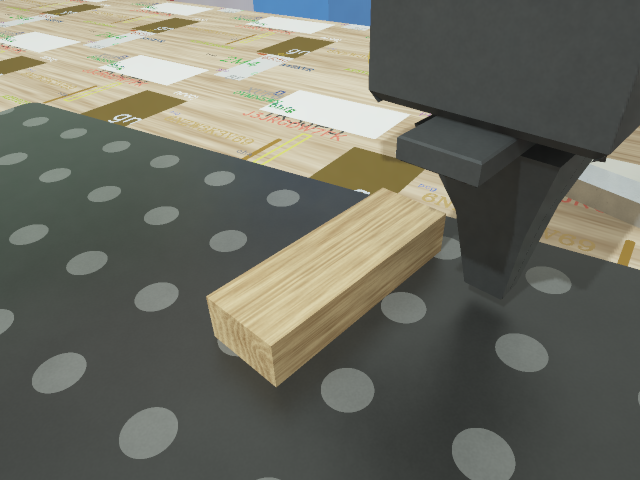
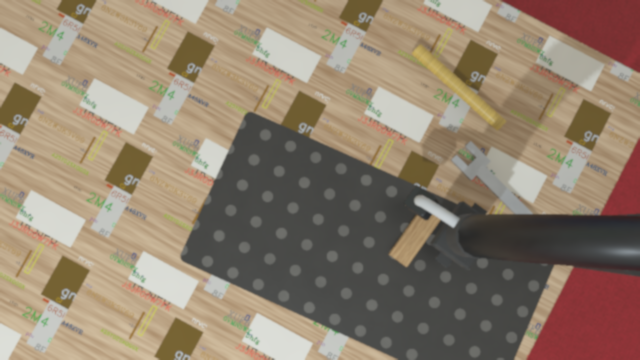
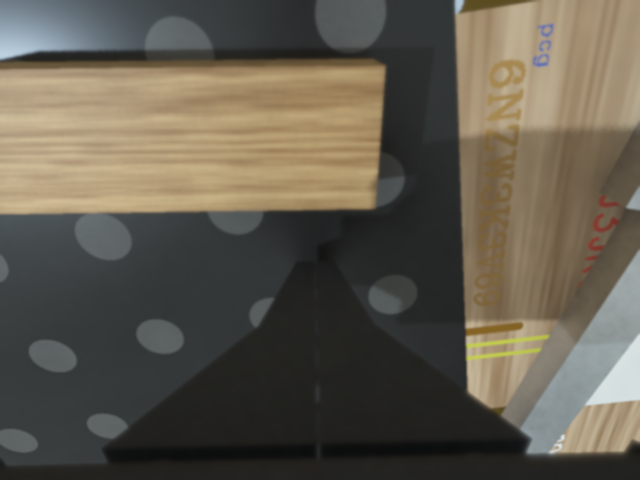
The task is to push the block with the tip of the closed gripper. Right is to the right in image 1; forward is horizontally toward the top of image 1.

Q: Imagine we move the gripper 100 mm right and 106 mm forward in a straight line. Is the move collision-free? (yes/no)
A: no
